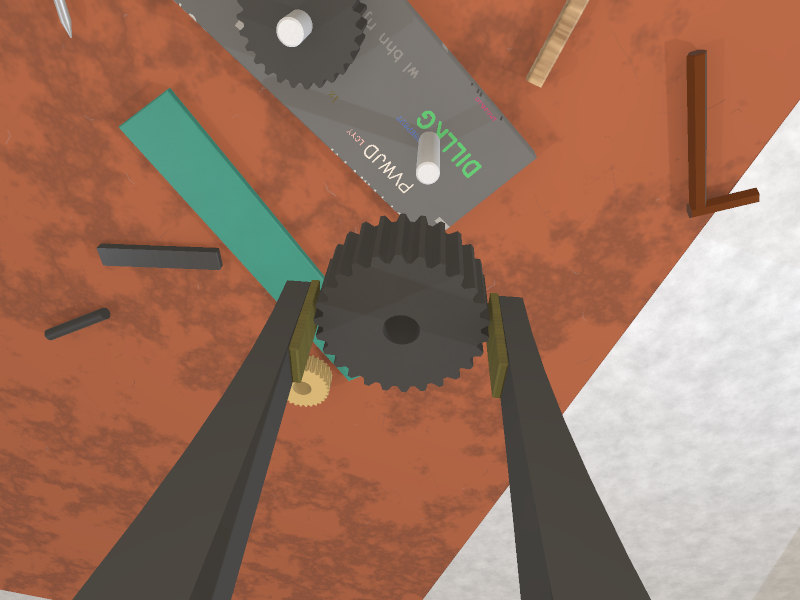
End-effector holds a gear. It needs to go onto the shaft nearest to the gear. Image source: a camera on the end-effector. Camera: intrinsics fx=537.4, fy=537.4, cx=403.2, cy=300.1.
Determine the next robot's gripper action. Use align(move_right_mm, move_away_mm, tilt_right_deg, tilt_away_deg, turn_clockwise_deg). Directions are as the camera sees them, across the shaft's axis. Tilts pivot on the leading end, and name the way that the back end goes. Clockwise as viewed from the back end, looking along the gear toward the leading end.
align(5.0, -4.3, 0, 0, 0)
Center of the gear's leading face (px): [405, 284]
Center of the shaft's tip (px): [427, 173]
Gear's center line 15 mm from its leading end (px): [402, 314]
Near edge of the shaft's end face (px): [428, 164]
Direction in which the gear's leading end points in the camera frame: [0.05, -0.59, 0.80]
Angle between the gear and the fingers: 0°
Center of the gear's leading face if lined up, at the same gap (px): [423, 273]
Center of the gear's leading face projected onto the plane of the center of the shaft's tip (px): [414, 182]
